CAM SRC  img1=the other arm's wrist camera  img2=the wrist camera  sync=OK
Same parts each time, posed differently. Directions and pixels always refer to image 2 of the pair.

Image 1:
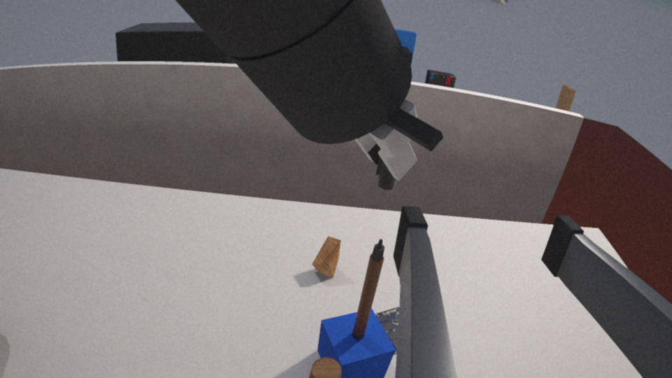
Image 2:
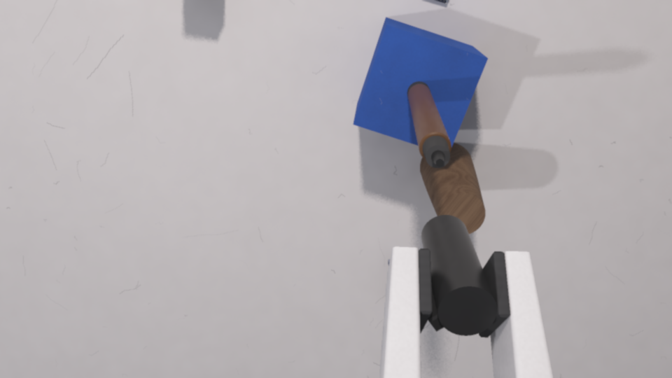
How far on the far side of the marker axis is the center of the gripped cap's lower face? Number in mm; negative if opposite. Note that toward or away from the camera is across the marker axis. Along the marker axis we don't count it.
3.0
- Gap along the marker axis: 48.9 mm

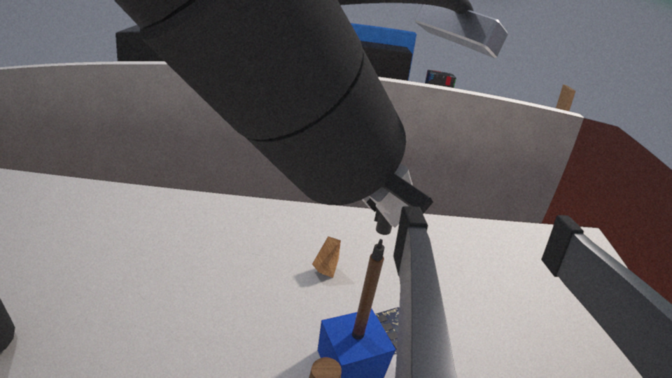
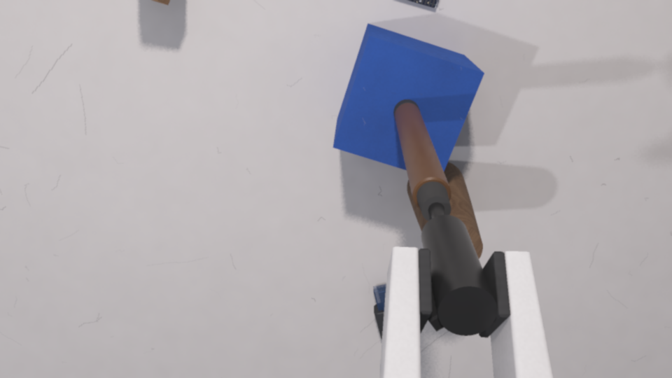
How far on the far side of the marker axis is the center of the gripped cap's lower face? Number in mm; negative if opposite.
0.0
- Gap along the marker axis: 9.4 mm

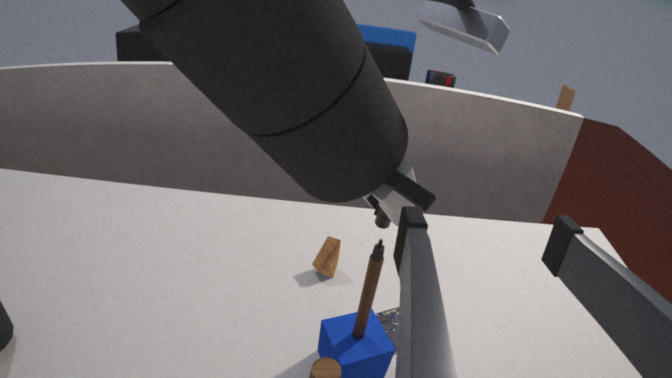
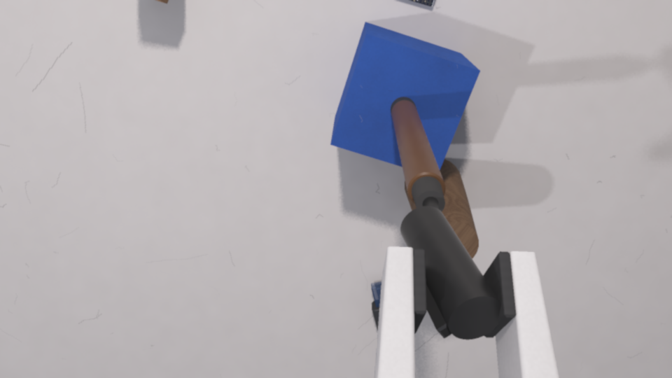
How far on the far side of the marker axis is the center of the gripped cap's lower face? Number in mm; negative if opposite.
-3.7
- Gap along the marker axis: 12.8 mm
